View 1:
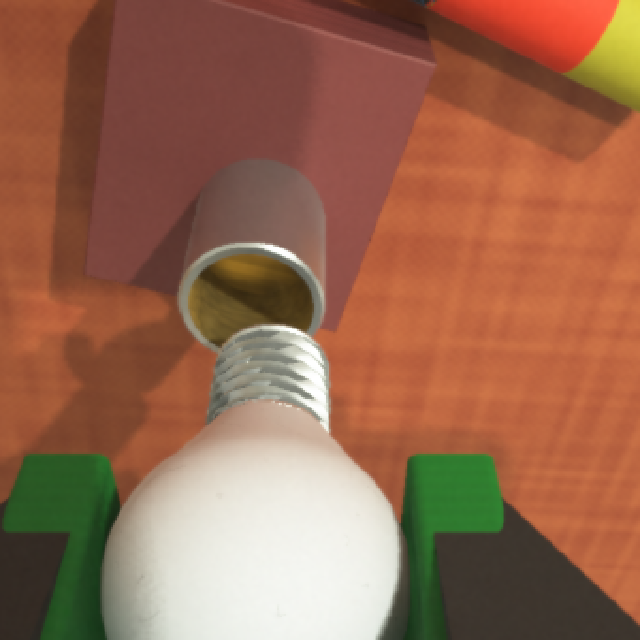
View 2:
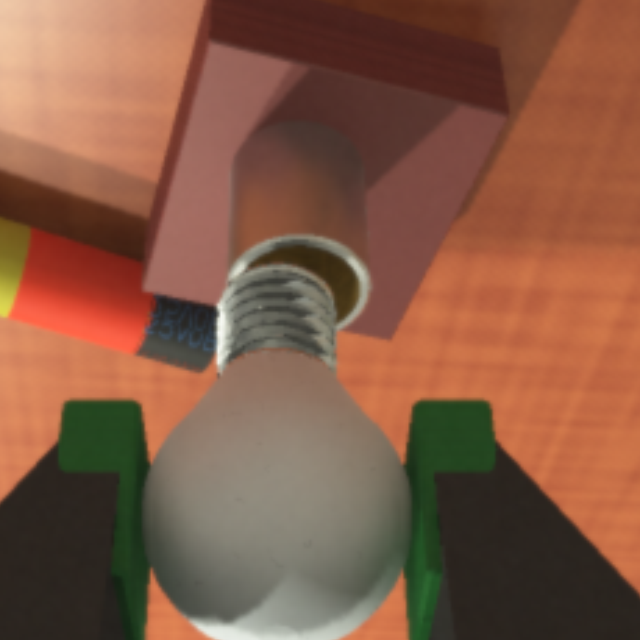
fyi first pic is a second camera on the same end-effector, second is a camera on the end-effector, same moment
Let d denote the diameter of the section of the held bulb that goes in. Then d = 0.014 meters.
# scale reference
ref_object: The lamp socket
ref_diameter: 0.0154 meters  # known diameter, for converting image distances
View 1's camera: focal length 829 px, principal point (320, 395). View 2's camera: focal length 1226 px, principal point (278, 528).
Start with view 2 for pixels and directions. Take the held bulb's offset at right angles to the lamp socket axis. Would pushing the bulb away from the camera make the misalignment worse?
No
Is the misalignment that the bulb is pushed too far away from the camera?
No
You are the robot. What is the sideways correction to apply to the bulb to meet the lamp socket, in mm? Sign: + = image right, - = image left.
+2.6 mm
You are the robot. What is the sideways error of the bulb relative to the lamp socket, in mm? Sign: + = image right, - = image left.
-2.6 mm
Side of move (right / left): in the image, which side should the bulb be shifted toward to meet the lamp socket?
Right
